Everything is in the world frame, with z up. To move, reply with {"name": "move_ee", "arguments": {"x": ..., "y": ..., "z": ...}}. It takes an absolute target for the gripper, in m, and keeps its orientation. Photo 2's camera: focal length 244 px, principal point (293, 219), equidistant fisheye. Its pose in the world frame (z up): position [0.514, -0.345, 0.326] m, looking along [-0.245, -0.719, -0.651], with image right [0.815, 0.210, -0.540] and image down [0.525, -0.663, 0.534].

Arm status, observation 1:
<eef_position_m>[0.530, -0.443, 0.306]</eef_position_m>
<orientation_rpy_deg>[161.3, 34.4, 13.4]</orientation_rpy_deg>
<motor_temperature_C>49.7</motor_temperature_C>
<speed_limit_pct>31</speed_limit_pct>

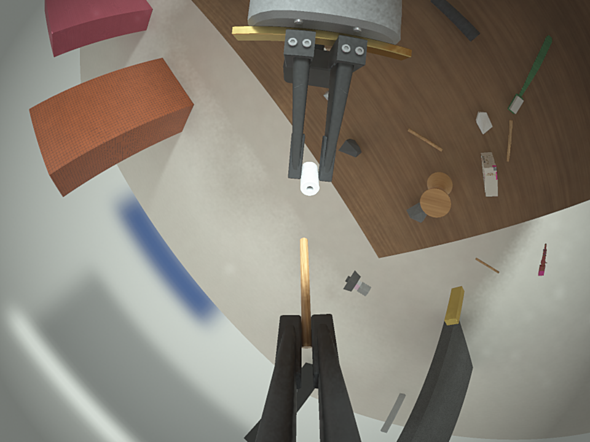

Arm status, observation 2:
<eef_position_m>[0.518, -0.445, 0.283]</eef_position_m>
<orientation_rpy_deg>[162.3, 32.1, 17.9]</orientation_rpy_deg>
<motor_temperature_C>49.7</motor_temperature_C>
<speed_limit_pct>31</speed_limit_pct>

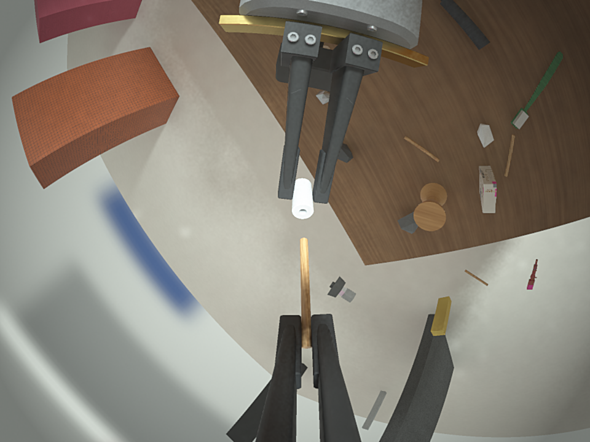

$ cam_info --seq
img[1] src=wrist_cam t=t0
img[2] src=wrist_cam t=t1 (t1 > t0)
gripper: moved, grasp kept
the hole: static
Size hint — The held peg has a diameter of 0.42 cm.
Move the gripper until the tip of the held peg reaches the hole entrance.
{"name": "move_ee", "arguments": {"x": 0.507, "y": -0.445, "z": 0.266}}
